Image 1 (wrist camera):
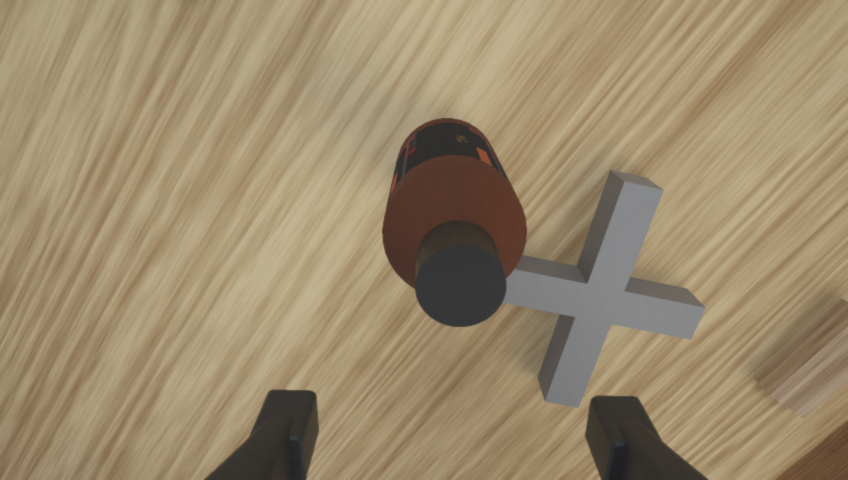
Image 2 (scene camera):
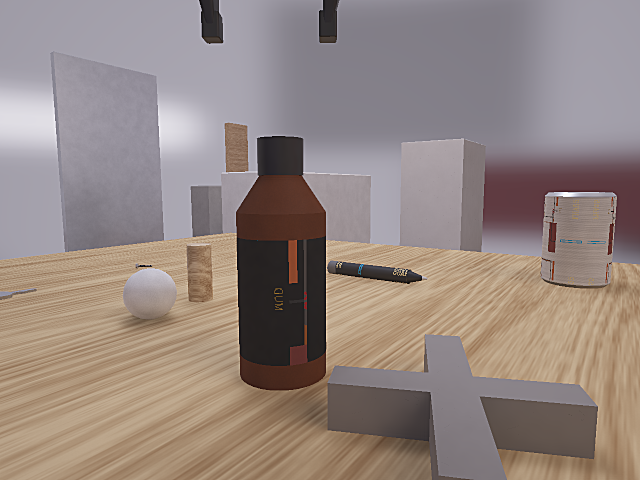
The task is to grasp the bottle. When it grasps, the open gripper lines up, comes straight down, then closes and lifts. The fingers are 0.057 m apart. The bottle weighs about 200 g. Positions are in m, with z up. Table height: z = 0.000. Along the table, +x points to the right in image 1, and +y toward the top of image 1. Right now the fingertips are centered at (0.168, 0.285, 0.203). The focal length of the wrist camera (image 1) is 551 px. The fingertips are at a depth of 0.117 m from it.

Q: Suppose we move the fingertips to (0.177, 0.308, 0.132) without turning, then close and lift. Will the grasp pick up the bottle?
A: No.

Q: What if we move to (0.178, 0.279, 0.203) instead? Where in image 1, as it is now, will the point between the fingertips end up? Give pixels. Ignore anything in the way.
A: (497, 435)

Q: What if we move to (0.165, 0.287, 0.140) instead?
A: (436, 277)

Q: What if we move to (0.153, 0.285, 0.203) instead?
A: (382, 414)

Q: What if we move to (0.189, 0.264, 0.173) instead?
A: (524, 404)

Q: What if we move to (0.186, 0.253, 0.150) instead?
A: (500, 386)

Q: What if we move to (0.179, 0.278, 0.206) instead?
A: (506, 451)
